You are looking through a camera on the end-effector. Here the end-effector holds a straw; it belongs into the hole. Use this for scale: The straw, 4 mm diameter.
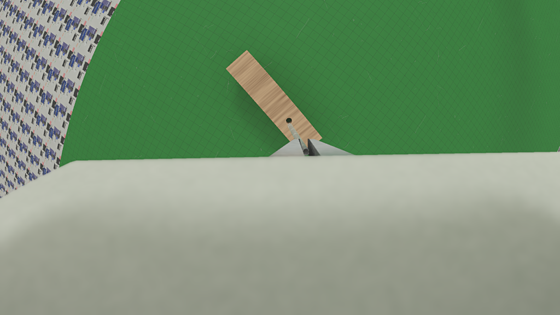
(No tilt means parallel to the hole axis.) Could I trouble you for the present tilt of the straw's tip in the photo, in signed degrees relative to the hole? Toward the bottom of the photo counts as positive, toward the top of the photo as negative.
-2°
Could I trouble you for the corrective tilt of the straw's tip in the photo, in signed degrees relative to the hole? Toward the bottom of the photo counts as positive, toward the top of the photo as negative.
+2°
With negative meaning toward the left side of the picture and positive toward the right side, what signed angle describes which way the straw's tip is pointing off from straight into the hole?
-4°
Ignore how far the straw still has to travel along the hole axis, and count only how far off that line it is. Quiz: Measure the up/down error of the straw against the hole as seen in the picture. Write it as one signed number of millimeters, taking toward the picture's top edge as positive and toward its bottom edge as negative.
-2.2 mm
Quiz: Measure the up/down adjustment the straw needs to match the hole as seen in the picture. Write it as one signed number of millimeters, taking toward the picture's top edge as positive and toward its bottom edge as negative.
+2.2 mm
